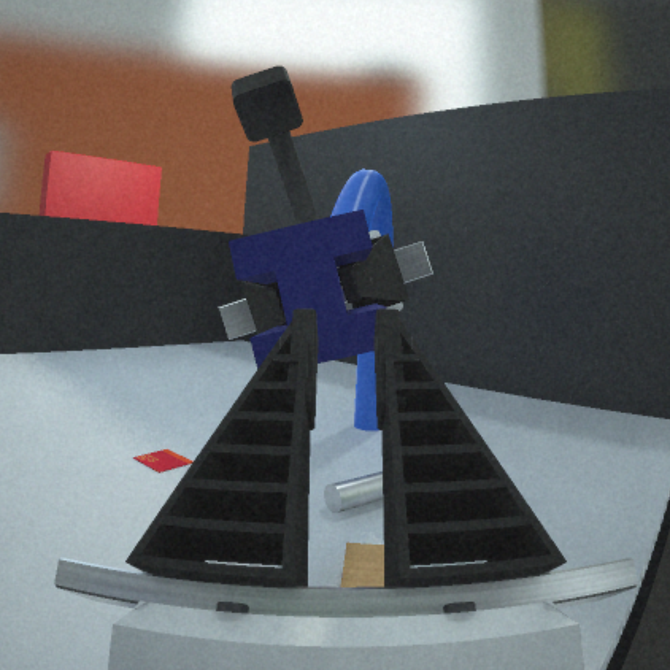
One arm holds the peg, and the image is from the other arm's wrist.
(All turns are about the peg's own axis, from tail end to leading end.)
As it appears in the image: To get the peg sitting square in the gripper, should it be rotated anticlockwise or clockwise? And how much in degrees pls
anticlockwise, 5°
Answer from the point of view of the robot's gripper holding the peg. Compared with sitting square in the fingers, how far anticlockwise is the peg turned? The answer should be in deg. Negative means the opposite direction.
5
